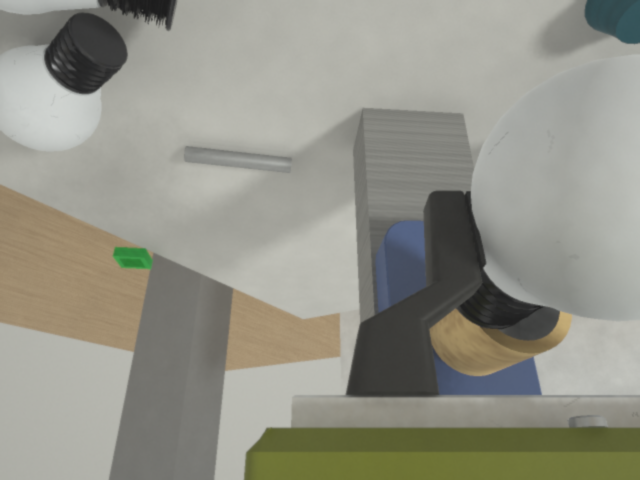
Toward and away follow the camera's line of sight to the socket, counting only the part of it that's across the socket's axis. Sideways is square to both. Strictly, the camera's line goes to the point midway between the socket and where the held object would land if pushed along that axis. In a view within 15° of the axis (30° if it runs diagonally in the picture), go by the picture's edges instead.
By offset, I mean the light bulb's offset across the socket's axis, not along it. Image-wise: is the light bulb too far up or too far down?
Too far up

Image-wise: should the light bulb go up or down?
Down

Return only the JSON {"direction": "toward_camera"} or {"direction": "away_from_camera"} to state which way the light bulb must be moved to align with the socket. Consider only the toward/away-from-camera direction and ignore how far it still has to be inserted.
{"direction": "away_from_camera"}
